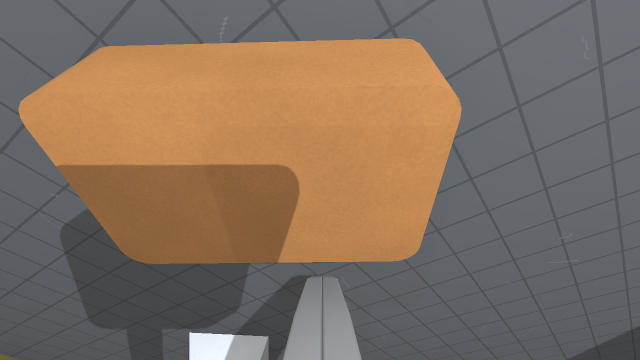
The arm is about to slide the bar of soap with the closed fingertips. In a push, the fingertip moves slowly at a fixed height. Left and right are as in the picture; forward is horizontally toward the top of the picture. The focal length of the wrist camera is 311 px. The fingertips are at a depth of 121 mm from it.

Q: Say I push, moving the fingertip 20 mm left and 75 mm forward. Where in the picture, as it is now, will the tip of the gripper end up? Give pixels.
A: [238, 110]

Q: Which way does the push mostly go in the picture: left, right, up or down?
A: up

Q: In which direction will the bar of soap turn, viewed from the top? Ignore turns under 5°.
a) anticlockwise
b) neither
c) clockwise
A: b
